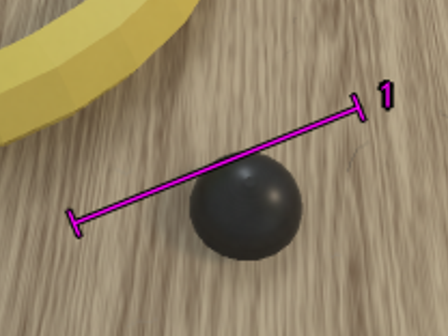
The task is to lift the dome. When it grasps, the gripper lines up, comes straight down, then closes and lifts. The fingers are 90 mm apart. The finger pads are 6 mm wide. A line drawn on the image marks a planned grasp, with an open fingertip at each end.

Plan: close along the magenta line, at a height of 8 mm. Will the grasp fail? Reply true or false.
true
